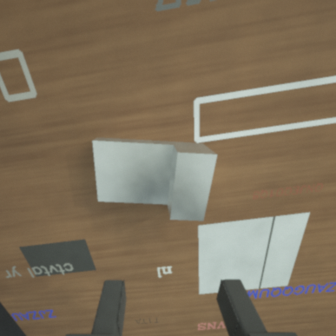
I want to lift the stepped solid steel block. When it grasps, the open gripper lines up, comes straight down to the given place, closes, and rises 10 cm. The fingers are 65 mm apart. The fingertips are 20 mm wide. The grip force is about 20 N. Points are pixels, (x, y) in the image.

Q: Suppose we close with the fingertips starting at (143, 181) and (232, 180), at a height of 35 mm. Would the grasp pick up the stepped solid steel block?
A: Yes
